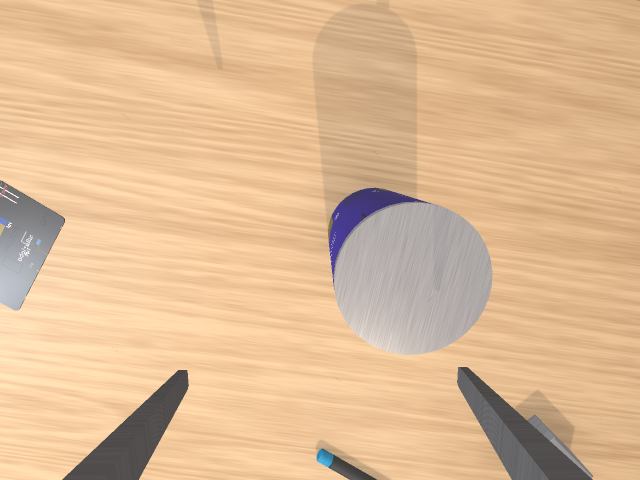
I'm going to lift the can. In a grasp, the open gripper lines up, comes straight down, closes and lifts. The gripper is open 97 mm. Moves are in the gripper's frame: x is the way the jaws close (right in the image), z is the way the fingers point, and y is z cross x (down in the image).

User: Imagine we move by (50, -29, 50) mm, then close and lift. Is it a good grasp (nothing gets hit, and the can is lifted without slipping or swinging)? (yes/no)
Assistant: yes
